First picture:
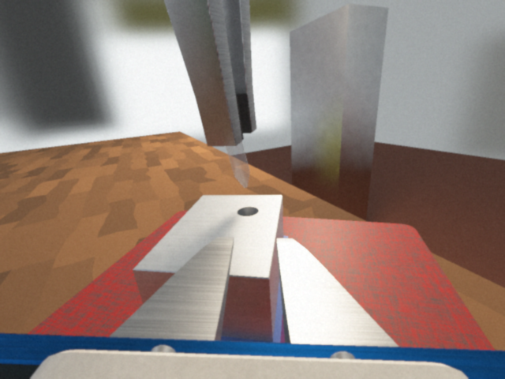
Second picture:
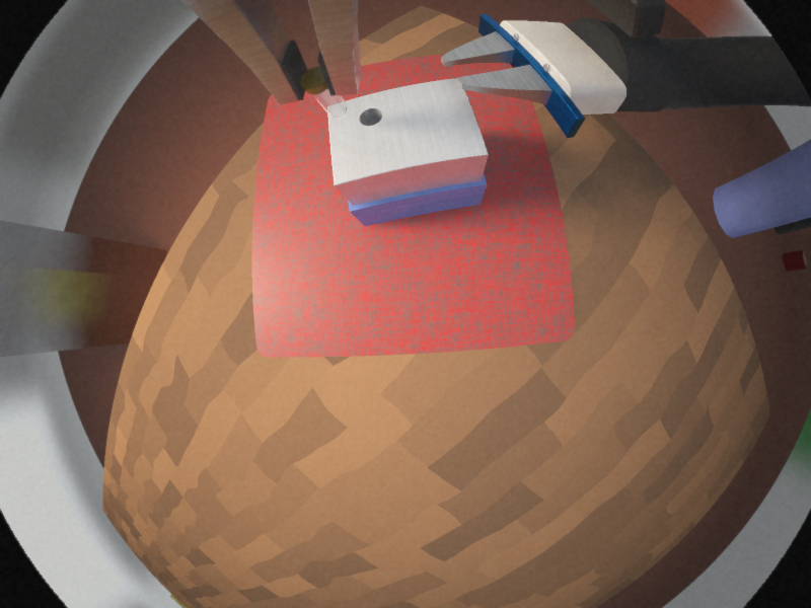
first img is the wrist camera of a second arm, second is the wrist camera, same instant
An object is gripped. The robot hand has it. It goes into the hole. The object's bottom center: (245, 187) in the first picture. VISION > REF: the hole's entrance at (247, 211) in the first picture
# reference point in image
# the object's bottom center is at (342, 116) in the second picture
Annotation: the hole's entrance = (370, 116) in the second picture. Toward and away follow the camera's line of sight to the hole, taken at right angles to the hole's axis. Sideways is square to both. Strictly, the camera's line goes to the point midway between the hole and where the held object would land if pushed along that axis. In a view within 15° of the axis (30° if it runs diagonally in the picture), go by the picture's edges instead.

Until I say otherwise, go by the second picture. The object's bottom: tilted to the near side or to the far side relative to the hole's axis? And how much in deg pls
10 degrees to the far side
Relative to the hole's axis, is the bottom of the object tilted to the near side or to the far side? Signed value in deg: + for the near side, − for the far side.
-10
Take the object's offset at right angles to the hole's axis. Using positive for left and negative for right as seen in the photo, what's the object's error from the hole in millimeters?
+14 mm
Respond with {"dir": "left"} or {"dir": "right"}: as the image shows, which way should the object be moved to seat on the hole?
{"dir": "right"}
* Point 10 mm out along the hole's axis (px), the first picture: (246, 196)
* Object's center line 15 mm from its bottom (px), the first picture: (239, 165)
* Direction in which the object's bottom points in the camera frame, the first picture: [0.25, 0.92, 0.31]
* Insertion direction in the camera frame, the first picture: [0.07, 0.93, 0.35]
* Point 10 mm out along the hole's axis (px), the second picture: (366, 106)
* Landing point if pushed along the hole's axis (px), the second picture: (348, 127)
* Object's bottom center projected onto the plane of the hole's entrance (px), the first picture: (247, 202)
